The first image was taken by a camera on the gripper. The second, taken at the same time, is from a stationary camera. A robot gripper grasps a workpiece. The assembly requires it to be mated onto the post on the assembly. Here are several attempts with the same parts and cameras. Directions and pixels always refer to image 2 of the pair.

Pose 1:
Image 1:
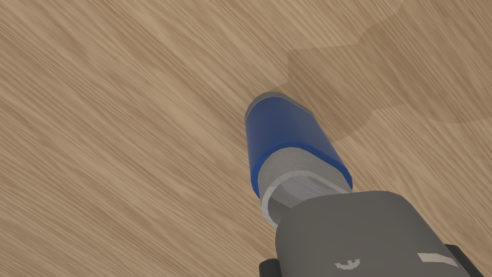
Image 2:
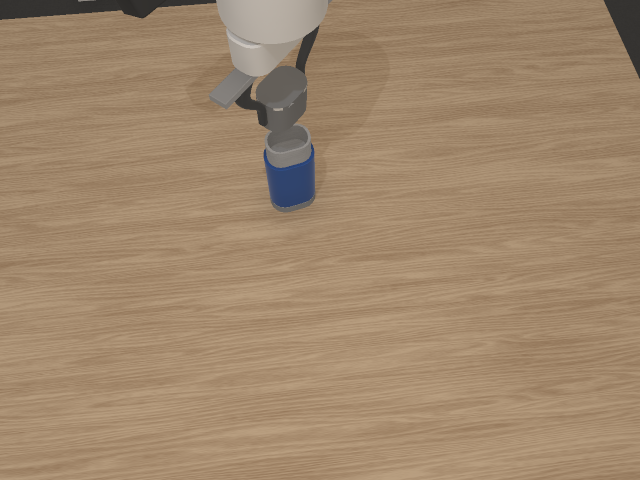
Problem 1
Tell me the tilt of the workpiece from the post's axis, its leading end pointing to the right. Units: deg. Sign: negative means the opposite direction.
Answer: -3
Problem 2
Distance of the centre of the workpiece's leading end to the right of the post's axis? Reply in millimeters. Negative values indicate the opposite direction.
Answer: -2.3
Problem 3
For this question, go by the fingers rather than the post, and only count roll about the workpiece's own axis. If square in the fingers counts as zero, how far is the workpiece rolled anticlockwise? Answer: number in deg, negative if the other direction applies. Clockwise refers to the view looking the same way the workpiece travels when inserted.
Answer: 0

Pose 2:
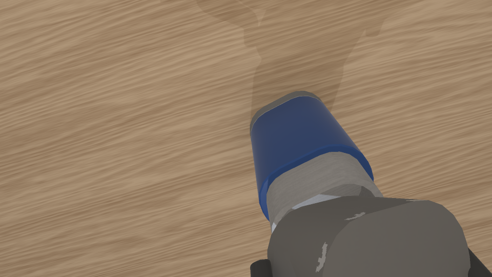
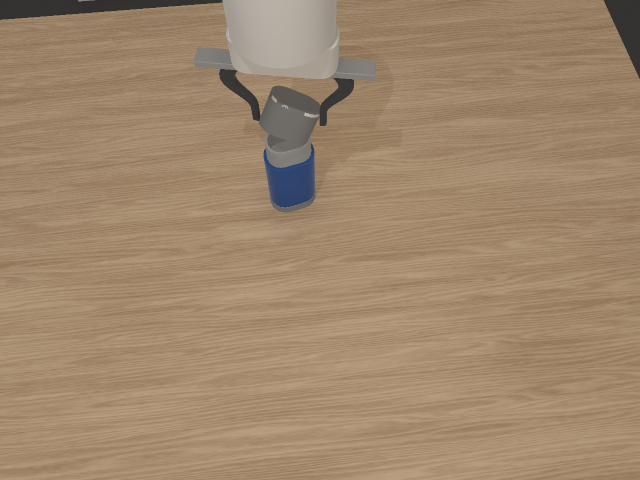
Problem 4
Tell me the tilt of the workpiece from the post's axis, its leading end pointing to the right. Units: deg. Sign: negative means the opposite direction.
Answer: -26
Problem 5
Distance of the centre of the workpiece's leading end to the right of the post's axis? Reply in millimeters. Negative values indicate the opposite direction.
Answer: -2.6
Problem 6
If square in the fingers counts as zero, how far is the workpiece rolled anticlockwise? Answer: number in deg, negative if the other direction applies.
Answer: 6

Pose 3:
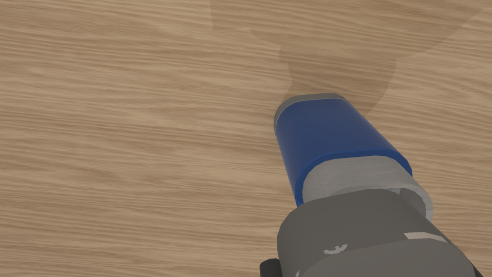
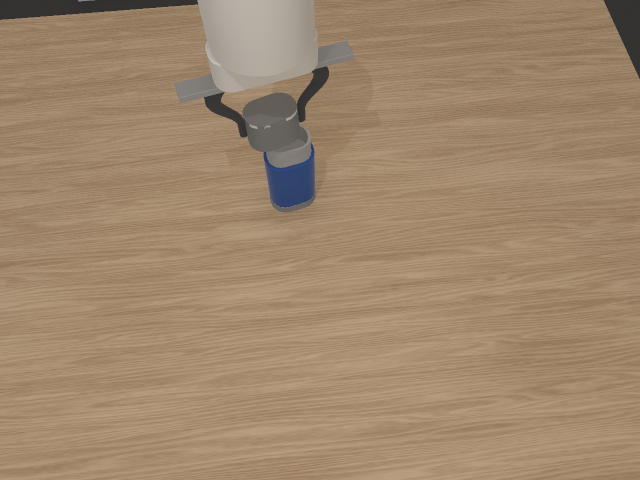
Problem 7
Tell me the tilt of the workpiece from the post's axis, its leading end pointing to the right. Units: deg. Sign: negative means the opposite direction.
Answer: 2
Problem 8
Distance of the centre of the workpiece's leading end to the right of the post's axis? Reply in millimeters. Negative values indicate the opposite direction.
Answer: -11.4
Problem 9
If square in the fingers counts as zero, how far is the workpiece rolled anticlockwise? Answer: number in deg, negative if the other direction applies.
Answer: 7

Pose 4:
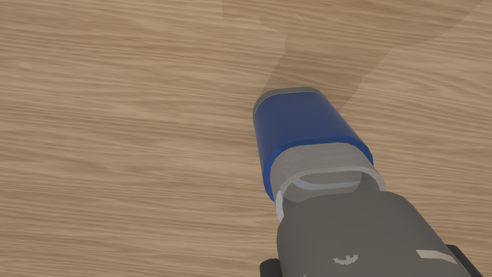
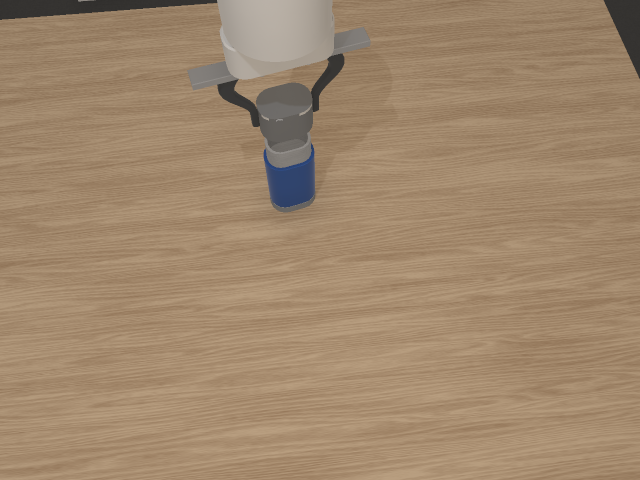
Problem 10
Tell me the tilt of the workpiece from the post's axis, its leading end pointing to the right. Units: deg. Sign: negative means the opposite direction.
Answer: 0
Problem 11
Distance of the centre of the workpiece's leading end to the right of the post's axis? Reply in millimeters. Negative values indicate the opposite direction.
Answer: 0.0
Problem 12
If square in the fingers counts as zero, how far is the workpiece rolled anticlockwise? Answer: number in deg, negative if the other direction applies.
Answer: 0

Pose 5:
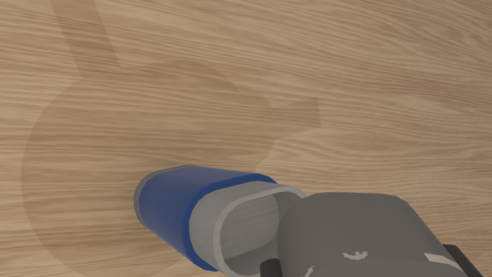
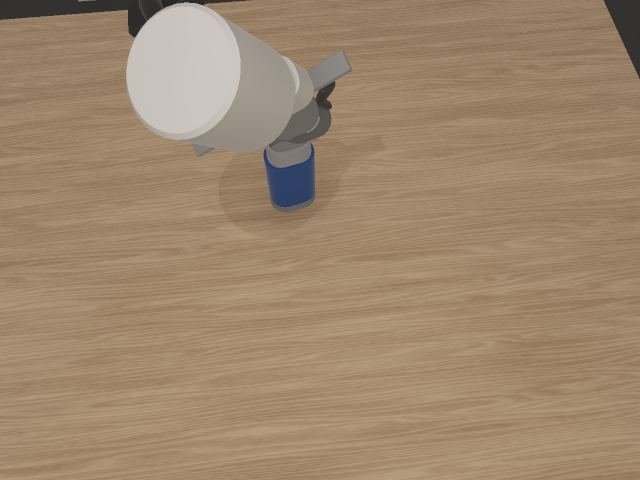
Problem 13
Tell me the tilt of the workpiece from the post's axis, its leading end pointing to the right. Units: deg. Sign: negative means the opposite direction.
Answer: 22
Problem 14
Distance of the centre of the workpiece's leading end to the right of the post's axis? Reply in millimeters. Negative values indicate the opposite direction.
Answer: 17.1
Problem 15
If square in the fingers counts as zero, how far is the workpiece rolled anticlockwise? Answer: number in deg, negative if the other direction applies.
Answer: -7
